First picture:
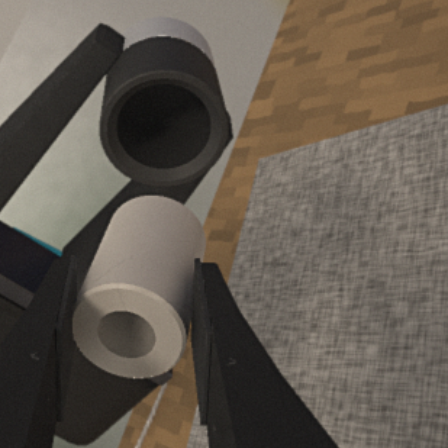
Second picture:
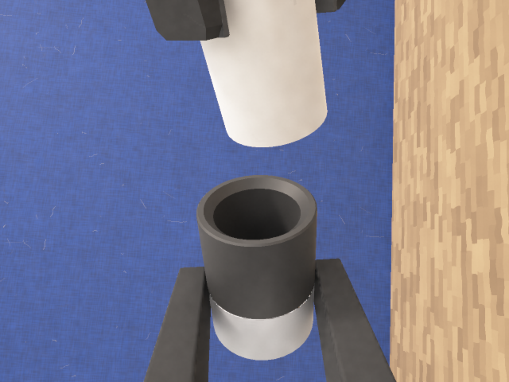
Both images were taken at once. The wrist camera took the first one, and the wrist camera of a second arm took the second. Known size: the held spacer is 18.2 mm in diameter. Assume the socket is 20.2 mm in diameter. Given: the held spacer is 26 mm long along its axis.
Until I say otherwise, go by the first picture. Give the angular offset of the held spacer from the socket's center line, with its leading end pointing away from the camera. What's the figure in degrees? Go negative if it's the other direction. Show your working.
Leading end at [156, 238]
20 mm back along its center line: [134, 308]
If it were straight, that would be at [158, 311]
The difference has a component of 2.1 px towards the camera
At about 4.96 px/mm, that's 2.1 / 4.96 = 0.4 mm
Its tail end leans asin(0.4 / 20) = 1° that way, so its leading end points away from the camera
Final answer: 1
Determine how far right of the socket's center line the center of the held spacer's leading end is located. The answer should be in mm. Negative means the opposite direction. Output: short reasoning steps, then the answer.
Leading end at [156, 238], socket at [164, 131]
Gap along the axis ≈ 25.2 mm
Pushed straight in, it lands at [155, 171]
Its miss has a component of 10.1 px left
Scale that way ≈ 4.68 px/mm
Offset = 10.1 / 4.68 = 2.2 mm
Final answer: -2.2
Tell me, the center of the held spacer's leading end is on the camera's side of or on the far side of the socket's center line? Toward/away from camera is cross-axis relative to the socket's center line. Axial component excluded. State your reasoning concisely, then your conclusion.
The first picture: leading end at [156, 238], socket at [164, 131]
The second picture: leading end at [275, 117], socket at [256, 205]
Let g be the gap along the axis, d the offset away from the first picture's camera, and s the offset to the right in the first picture
s ≈ -2.2 mm
In the first picture it looks 19.5 mm out along the axis: 0.44 g + 0.9 d + 0.02 s = 19.5
In the second picture it looks 15.4 mm out along the axis: 0.81 g - 0.45 d + 0.37 s = 15.4
Solving: g = 25.2 mm, d = 9.4 mm
Final answer: far side
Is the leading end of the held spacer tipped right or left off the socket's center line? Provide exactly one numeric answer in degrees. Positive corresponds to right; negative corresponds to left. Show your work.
Leading end at [156, 238]
20 mm back along its center line: [134, 308]
If it were straight, that would be at [158, 311]
The difference has a component of 23.6 px left
At about 6.31 px/mm, that's 23.6 / 6.31 = 3.7 mm
Its tail end leans asin(3.7 / 20) = 11° that way, so its leading end points right
Final answer: 11
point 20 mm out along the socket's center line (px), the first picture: [166, 179]
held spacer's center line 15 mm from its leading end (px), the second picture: [259, 34]
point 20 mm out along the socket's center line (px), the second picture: [251, 124]
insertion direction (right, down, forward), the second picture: [0.05, 0.83, 0.55]
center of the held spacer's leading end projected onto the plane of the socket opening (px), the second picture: [278, 228]
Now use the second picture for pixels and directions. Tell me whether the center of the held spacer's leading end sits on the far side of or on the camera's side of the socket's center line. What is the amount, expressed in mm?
camera's side, 8.6 mm
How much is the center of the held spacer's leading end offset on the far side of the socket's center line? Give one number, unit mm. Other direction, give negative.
-8.6
